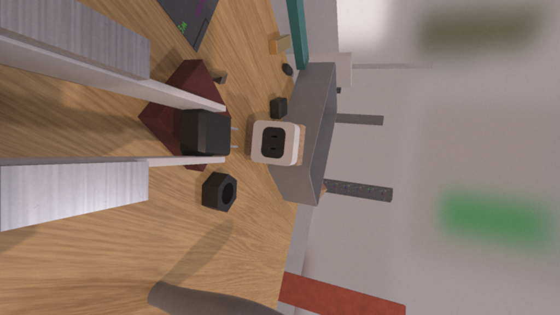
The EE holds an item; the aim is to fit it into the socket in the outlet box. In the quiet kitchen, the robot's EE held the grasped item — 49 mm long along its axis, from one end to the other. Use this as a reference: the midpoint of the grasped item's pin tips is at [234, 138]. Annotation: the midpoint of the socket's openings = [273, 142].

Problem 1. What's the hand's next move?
Roll the item 5° clockwise, as seen from its tail end. Shift the item 1 mm down in the image and 1 mm closer to the camera. Then slide it straight in.
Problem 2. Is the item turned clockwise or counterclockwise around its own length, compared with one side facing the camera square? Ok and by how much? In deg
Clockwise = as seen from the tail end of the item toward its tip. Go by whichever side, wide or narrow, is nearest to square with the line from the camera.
Counterclockwise, 6°
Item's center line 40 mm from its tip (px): [199, 133]
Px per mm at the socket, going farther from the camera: 0.9
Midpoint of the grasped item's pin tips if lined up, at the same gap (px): [235, 139]
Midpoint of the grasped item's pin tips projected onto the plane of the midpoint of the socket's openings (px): [272, 141]
